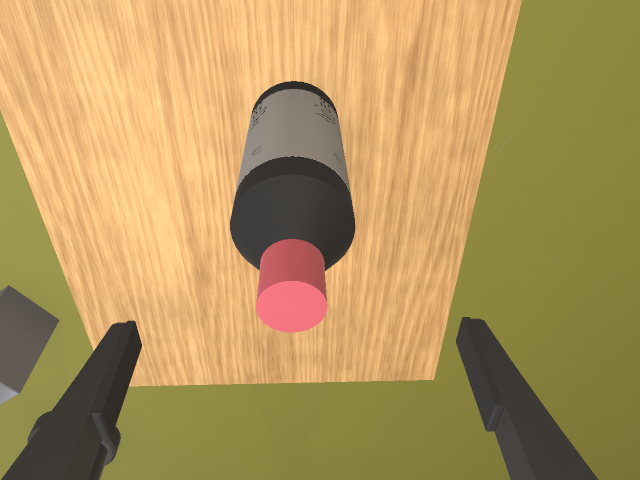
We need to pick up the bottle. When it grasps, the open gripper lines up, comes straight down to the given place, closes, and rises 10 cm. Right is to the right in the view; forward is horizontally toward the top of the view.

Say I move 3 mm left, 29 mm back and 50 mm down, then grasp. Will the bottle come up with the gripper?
Yes.

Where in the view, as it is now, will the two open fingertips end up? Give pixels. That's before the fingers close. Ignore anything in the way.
(178, 290) and (407, 288)

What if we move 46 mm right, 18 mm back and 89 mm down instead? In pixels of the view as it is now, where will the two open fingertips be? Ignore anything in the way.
(300, 212) and (500, 211)

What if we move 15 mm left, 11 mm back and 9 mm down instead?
(106, 336) and (399, 332)
